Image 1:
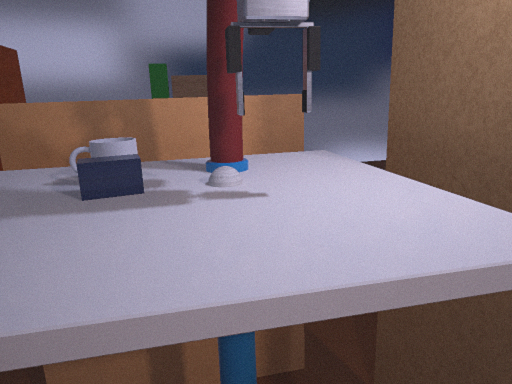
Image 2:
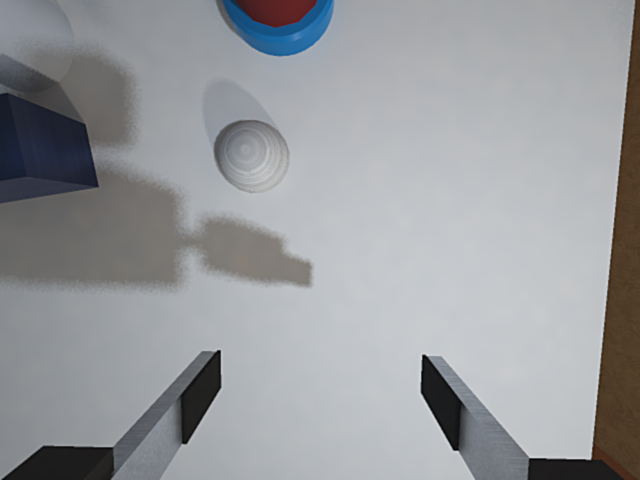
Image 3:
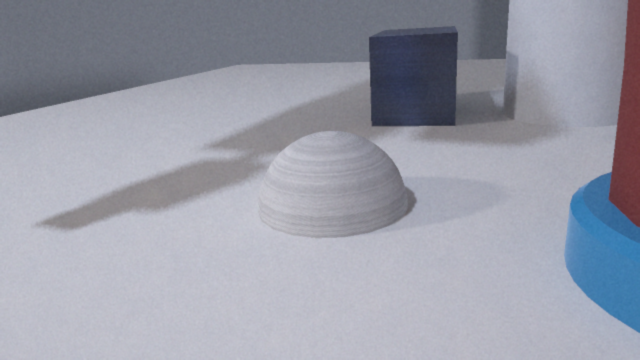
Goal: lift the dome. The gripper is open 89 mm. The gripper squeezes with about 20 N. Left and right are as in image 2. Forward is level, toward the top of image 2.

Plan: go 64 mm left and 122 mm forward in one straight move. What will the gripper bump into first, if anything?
Nothing
